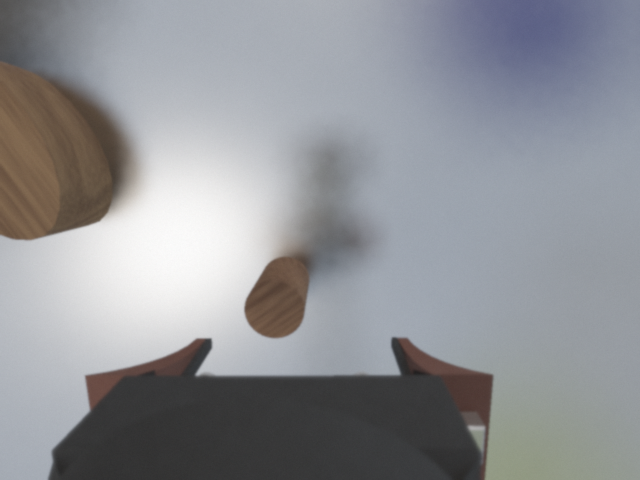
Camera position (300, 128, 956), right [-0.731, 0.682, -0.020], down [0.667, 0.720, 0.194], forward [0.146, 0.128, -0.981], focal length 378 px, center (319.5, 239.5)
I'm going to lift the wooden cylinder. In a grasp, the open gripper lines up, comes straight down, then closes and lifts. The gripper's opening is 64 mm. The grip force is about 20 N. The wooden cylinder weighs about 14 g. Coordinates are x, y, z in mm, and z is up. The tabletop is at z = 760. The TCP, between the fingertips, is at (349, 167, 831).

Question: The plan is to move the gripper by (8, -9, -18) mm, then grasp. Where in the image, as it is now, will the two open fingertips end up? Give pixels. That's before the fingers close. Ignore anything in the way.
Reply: (196, 320) and (354, 319)

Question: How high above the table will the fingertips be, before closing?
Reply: 53 mm

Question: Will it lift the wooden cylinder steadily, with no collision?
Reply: No.

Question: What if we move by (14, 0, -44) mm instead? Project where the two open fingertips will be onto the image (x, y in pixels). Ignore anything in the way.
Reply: (220, 318) and (353, 317)

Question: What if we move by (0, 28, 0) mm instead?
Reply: (266, 393) and (440, 393)
